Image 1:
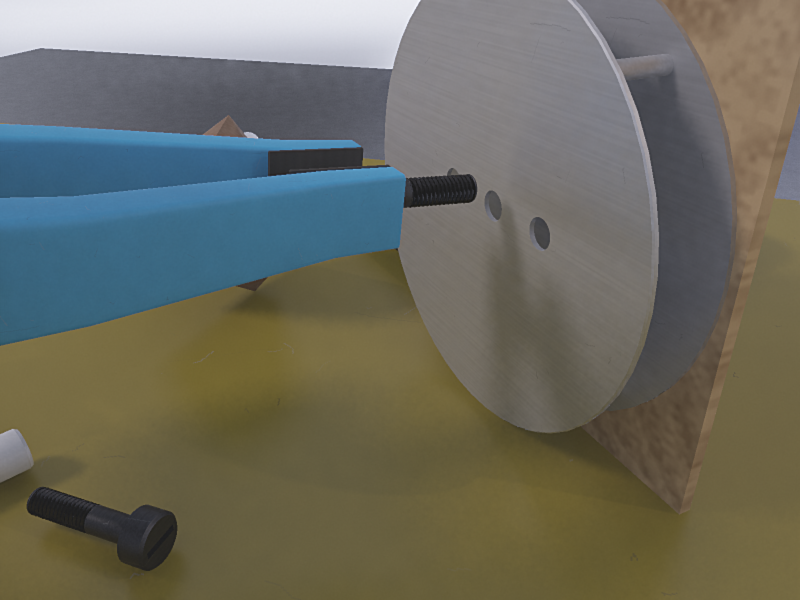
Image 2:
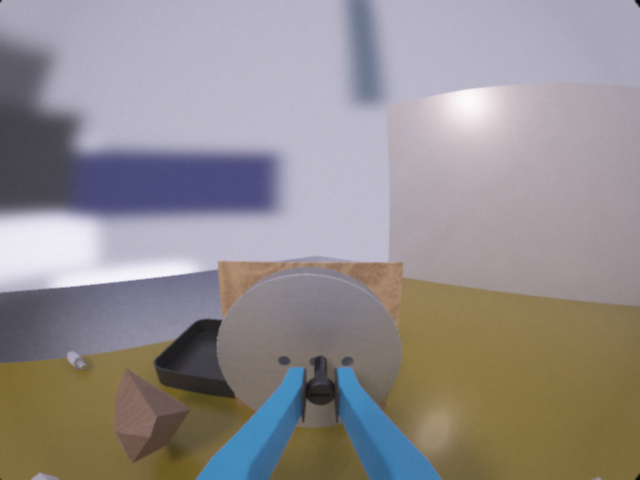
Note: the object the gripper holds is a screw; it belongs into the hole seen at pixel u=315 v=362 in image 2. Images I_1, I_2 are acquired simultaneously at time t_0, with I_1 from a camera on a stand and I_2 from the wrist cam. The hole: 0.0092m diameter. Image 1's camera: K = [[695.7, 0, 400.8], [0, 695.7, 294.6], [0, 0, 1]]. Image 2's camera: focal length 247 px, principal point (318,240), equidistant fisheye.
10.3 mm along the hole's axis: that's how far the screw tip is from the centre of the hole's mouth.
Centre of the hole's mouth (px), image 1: (492,205)
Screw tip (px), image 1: (470,188)
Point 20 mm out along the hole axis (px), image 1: (432,218)
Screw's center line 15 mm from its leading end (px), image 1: (422,191)
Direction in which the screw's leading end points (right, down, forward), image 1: [0.89, -0.13, 0.44]
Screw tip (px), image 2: (320,360)
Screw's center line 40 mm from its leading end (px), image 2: (320,393)
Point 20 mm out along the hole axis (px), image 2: (315,378)
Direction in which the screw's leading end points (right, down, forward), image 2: [0.01, 0.01, 1.00]
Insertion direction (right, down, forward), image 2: [0.01, -0.09, 1.00]
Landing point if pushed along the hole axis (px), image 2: (320,352)
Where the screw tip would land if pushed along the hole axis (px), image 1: (501,182)
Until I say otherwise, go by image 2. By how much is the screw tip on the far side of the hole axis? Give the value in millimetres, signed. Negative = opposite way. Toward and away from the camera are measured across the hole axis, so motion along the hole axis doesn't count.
-8
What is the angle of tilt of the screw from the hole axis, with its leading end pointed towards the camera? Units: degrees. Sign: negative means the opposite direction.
-6
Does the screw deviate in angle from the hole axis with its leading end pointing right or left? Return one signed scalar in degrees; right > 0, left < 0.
0
